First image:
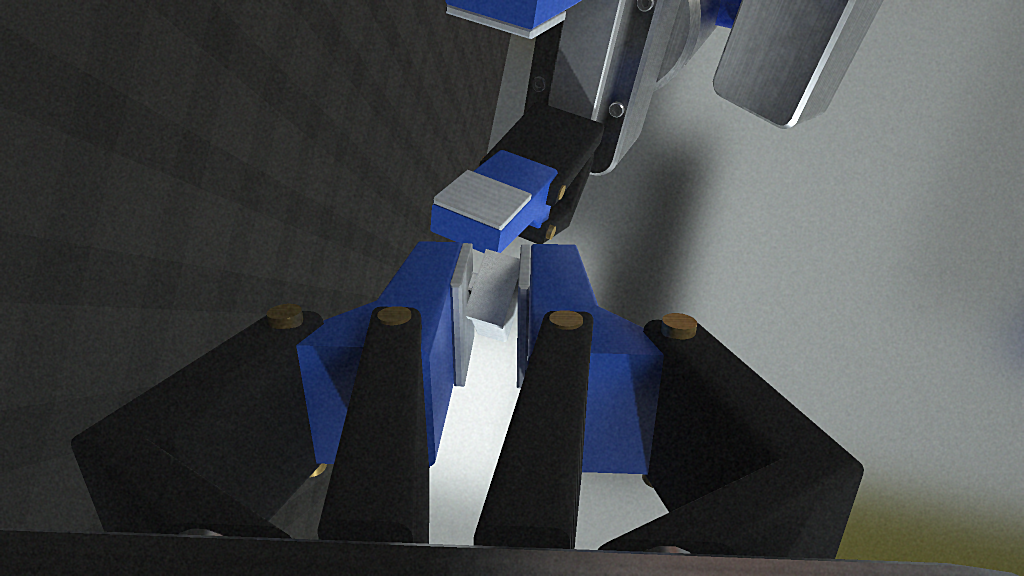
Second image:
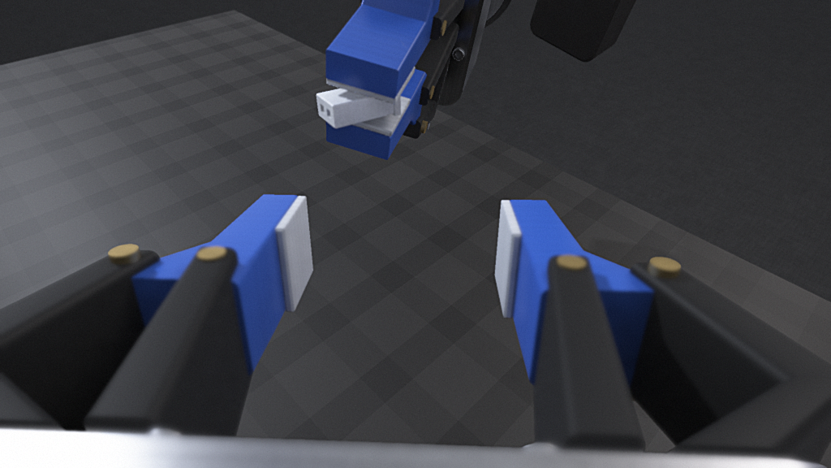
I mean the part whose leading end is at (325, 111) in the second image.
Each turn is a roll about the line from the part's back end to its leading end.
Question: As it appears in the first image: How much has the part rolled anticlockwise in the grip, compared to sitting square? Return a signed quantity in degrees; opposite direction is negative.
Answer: -16
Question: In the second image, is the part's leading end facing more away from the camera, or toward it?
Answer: Toward
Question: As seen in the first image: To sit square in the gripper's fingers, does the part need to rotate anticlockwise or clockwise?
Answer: Anticlockwise
